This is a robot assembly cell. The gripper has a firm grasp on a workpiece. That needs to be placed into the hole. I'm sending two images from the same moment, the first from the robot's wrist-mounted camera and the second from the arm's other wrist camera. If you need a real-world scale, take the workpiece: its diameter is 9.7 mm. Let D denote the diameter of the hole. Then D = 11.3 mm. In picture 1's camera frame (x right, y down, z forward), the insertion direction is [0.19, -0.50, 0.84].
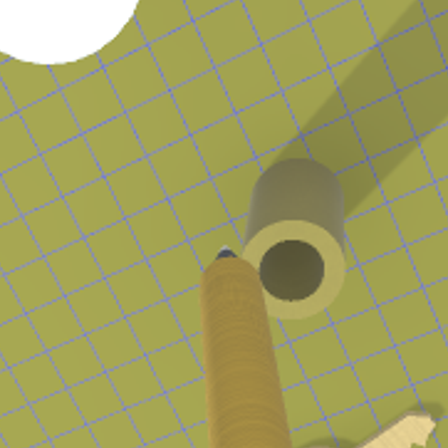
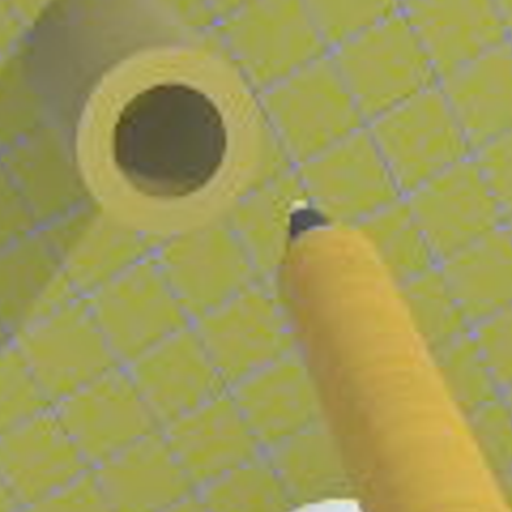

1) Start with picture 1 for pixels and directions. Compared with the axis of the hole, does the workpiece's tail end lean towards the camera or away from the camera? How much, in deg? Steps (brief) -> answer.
Leading end at [225, 248]
50 mm back along its center line: [238, 352]
If it were straight, that would be at [202, 368]
The difference has a component of 18.5 px towards the camera
At about 6.61 px/mm, that's 18.5 / 6.61 = 2.8 mm
Its tail end leans asin(2.8 / 50) = 3° that way, so its leading end points away from the camera
Final answer: 3 degrees towards
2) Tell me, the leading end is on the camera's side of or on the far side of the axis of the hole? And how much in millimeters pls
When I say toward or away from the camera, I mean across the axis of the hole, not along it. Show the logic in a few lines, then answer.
Picture 1: leading end at [225, 248], hole at [291, 270]
Picture 2: leading end at [297, 205], hole at [169, 142]
Let g be the gap along the axis, d the offset away from picture 1's camera, and s the offset to the right in picture 1
s ≈ -11.7 mm
In picture 1 it looks -3.3 mm out along the axis: 0.34 g + 0.94 d + 0.06 s = -3.3
In picture 2 it looks 12.5 mm out along the axis: 0.29 g - 0.72 d - 0.63 s = 12.5
Solving: g = 5.7 mm, d = -4.8 mm
Final answer: 4.8 mm to the camera's side
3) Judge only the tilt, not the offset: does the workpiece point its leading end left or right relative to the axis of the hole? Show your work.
Leading end at [225, 248]
50 mm back along its center line: [238, 352]
If it were straight, that would be at [202, 368]
The difference has a component of 34.1 px right
At about 7.22 px/mm, that's 34.1 / 7.22 = 4.7 mm
Its tail end leans asin(4.7 / 50) = 5° that way, so its leading end points left
Final answer: left
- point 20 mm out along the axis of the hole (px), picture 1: [288, 313]
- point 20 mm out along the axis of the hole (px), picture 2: [211, 193]
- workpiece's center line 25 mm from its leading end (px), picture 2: [336, 292]
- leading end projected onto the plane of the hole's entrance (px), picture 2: [283, 190]
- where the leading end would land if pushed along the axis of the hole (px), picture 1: [227, 237]
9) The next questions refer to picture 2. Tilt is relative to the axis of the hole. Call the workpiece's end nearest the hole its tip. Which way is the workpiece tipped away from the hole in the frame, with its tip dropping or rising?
rising
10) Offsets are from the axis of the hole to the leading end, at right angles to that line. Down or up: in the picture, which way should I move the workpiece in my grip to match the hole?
up
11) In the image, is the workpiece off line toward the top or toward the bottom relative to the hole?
Toward the bottom
